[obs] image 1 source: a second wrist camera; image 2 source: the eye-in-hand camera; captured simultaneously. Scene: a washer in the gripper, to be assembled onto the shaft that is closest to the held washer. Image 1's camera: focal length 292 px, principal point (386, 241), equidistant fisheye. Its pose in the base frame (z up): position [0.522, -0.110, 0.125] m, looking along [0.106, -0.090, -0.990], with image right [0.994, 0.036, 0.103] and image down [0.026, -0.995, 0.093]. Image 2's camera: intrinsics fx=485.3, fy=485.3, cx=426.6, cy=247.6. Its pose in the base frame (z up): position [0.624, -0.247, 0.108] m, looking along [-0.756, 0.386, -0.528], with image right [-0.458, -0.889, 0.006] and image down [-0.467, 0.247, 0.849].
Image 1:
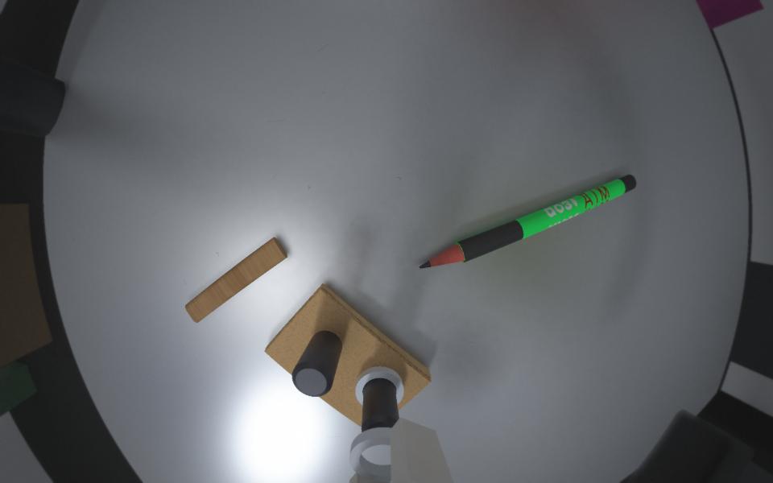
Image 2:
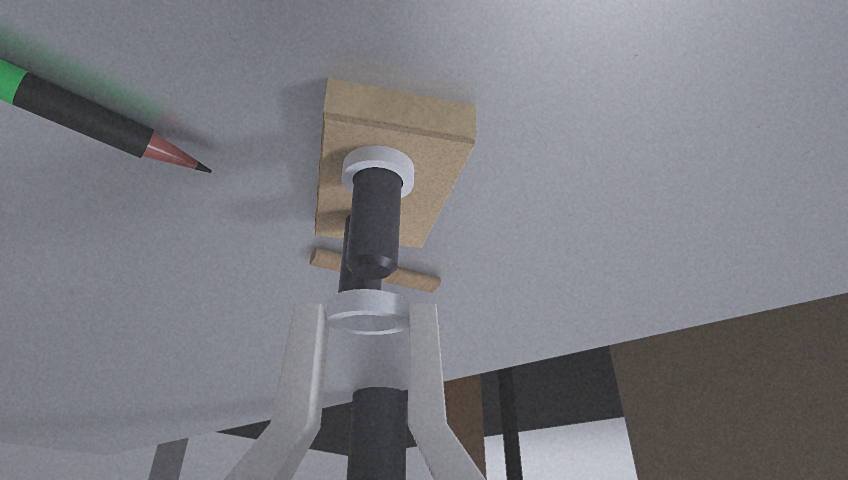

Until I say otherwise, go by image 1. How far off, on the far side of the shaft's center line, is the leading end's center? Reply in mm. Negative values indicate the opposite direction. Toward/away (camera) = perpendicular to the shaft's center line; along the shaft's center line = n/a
1
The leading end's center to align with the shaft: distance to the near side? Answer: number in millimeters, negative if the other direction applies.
1
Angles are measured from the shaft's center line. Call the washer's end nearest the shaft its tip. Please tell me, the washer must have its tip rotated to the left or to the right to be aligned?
To the left.
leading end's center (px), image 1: (383, 450)
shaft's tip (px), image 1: (381, 432)
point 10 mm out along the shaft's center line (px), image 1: (381, 451)
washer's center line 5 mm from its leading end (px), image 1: (383, 460)
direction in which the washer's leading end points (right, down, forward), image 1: [0.00, -0.03, 1.00]
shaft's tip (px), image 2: (371, 271)
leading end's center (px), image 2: (369, 303)
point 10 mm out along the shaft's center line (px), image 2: (368, 307)
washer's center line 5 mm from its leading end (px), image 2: (368, 322)
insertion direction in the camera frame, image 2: [0.01, -0.89, 0.45]
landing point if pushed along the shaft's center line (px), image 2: (371, 270)
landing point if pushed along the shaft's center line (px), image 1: (382, 433)
